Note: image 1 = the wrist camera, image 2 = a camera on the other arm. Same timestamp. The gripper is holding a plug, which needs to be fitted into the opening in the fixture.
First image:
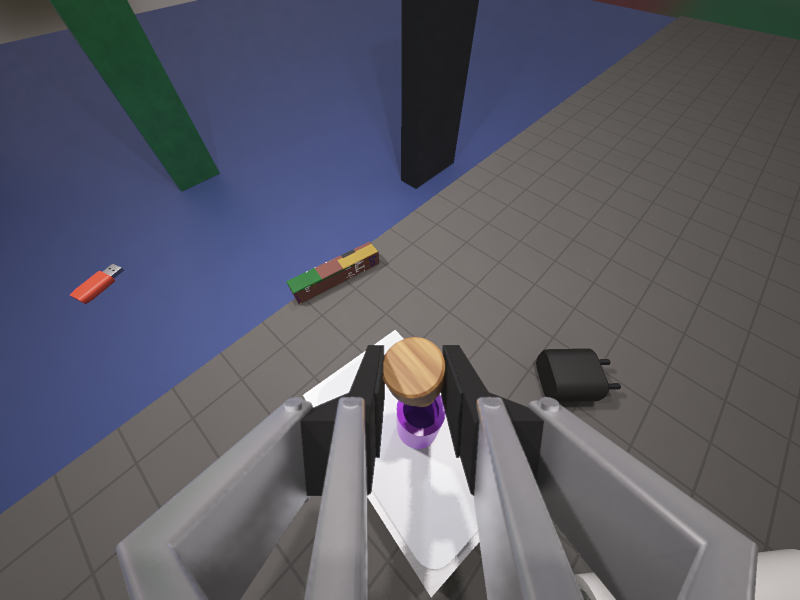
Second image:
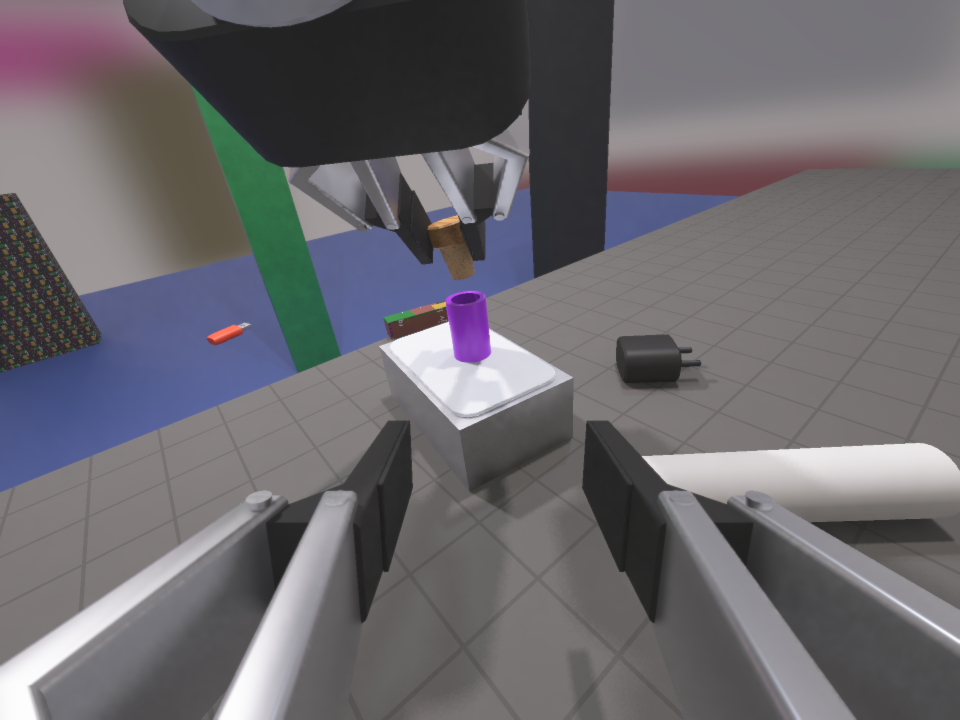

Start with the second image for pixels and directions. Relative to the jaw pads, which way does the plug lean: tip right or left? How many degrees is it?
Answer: Right, 10°
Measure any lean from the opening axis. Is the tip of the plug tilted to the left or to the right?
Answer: The tip is tilted to the right.
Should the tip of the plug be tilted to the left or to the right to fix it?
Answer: The tip should be tilted to the left.
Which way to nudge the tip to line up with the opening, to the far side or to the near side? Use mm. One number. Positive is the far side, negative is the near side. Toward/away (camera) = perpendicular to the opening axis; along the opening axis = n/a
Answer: -4.6
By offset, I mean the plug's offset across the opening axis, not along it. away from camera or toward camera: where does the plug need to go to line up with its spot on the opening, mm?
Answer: toward camera, 4.6 mm
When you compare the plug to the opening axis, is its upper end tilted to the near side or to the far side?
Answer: Far side
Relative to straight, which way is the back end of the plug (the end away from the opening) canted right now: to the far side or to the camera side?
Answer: Far side
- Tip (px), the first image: [421, 391]
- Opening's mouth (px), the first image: [421, 409]
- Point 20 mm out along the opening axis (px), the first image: [423, 397]
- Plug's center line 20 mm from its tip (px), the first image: [416, 376]
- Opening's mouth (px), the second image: [465, 298]
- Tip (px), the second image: [463, 275]
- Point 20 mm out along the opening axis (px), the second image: [461, 265]
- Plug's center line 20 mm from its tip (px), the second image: [453, 242]
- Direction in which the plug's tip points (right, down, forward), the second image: [0.27, 0.85, 0.45]
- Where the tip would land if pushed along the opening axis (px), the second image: [466, 295]
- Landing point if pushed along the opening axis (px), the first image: [420, 399]
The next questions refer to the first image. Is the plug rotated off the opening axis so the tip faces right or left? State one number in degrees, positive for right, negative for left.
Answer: +10
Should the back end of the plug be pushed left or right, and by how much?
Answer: Right, 10°
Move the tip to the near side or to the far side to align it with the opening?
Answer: Near side
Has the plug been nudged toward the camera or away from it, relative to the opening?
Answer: Away from it
